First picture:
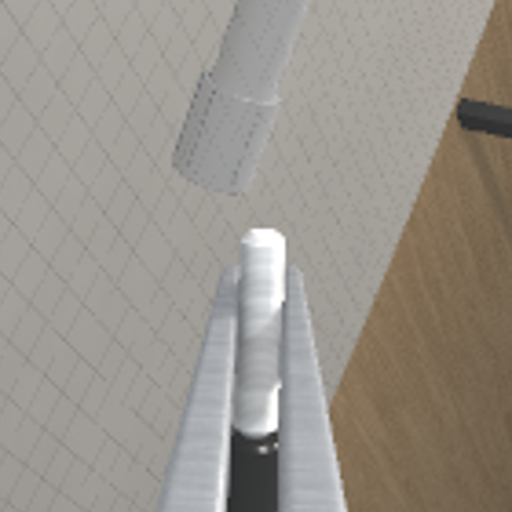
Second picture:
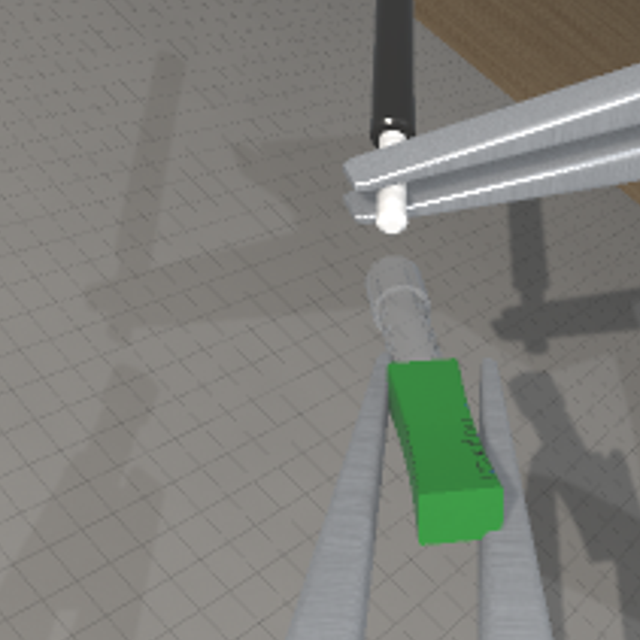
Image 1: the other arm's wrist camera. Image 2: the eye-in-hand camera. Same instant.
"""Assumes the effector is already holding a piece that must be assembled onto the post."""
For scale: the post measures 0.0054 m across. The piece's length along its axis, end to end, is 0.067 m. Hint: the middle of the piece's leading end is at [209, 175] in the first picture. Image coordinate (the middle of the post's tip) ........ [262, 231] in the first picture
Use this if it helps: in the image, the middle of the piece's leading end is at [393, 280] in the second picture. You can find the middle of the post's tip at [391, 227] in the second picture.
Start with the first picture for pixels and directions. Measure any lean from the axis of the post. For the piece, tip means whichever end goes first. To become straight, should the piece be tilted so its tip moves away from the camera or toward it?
It should be tilted so its tip moves toward the camera.

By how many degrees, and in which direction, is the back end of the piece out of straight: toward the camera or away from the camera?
8°, toward the camera
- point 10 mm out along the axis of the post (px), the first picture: [266, 149]
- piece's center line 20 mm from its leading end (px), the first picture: [265, 21]
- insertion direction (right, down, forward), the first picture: [-0.04, 1.00, 0.06]
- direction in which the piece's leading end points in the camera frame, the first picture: [-0.33, 0.93, 0.18]
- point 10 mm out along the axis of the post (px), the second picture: [391, 266]
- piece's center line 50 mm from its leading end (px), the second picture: [439, 441]
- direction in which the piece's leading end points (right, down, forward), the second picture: [-0.16, -0.31, 0.94]
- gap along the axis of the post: 6.6 mm
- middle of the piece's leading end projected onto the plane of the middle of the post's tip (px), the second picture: [393, 255]
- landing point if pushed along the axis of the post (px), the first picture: [207, 229]
